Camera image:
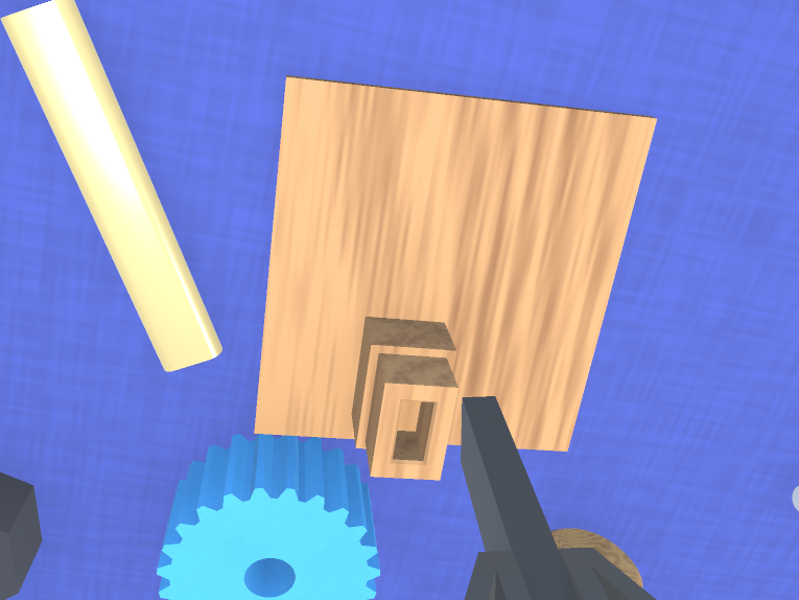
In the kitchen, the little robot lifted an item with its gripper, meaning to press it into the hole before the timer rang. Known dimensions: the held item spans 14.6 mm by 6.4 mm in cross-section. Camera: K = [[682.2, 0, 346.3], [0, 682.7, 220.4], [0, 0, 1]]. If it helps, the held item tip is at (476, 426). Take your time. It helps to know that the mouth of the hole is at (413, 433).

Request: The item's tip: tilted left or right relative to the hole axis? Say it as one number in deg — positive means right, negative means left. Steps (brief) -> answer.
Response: Tip at (476, 426)
30 mm back along its center line: (515, 541)
If it were straight, that would be at (524, 546)
The difference has a component of 7.5 px left
At about 6.51 px/mm, that's 7.5 / 6.51 = 1.2 mm
Its back end leans asin(1.2 / 30) = 2° that way, so its tip points right
Answer: 2

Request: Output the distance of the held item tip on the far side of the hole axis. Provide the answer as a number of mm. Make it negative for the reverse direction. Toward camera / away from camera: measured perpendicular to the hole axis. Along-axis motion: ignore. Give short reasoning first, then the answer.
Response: Tip at (476, 426), hole at (413, 433)
Gap along the axis ≈ 12.1 mm
Pushed straight in, it lands at (462, 391)
Its miss has a component of 25.0 px toward the camera
Scale that way ≈ 3.91 px/mm
Offset = 25.0 / 3.91 = 6.4 mm
Answer: -6.4

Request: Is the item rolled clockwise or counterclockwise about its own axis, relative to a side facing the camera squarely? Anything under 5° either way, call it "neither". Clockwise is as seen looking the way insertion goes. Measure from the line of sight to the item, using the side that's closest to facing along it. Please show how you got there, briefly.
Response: Across its tip, its midline runs from (465, 427) to (488, 426)
Square to the camera, that would run from (465, 429) to (487, 423)
So it's rolled about 17° clockwise
Answer: clockwise

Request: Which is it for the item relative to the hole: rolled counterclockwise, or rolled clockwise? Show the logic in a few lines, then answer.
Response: Across its tip, its midline runs from (465, 427) to (488, 426)
Matched to the hole, that would run from (465, 425) to (487, 427)
So it's rolled about 9° counterclockwise
Answer: counterclockwise

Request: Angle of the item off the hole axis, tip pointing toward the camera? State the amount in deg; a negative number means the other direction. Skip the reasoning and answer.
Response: -3
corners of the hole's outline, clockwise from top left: (402, 402), (434, 404), (423, 462), (392, 461)
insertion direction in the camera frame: [-0.07, -0.33, 0.94]
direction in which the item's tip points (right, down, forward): [-0.02, -0.30, 0.95]
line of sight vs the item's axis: 36°
